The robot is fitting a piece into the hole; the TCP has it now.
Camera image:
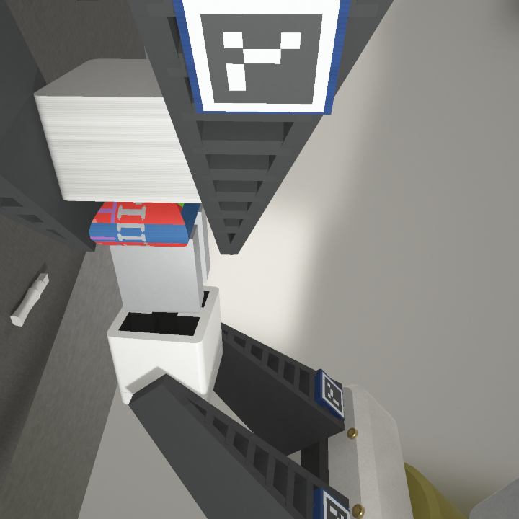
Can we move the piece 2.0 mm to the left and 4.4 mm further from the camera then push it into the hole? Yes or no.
No. Tilt the piece's tail end 4° further from the camera, pivoting on its tip. Twist it 4° clockwise, as seen from its tail end. Then make that move, and push it straight in.

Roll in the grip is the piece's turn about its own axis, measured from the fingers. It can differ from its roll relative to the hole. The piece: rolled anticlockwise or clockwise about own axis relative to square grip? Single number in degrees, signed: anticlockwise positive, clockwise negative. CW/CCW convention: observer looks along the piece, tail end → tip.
0

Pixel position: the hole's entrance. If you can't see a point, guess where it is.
(166, 309)

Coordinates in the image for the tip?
(170, 289)

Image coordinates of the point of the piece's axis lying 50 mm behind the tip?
(147, 131)

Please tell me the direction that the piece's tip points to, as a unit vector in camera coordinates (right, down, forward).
[0.00, 0.82, 0.57]

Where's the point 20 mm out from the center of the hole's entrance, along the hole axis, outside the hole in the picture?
(159, 257)

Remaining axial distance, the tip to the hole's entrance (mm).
10.7 mm

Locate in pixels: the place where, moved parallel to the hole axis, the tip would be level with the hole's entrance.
(173, 316)

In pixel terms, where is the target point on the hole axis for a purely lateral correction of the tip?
(162, 282)

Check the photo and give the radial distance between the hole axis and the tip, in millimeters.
4.9 mm
